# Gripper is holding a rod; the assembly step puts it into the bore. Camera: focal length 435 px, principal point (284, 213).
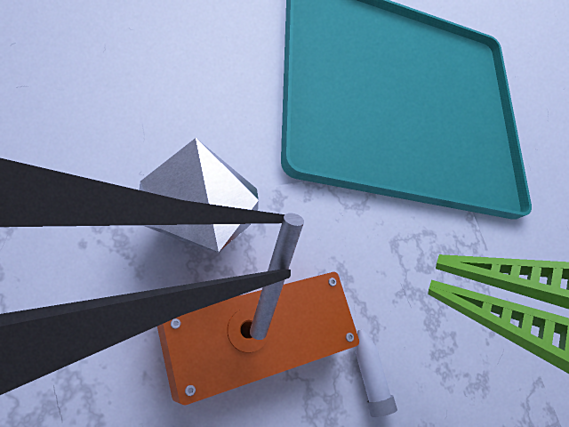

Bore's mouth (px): (248, 329)
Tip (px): (258, 332)
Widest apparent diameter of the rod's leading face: 17 px
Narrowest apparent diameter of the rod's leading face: 13 px
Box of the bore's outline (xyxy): [240, 321, 256, 338]
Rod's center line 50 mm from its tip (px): (283, 251)
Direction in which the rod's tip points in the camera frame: [-0.24, 0.81, 0.54]
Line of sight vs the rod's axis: 42°
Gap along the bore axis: 14.7 mm
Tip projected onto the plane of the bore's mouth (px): (249, 335)
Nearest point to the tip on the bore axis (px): (257, 326)
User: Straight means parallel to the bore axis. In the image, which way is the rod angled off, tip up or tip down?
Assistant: Tip down
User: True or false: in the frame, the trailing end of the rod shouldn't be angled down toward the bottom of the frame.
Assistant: False
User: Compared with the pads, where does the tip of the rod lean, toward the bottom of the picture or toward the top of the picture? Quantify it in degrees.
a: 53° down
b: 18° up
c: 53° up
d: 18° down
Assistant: a
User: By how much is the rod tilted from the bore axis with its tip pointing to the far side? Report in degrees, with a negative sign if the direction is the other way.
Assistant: -10
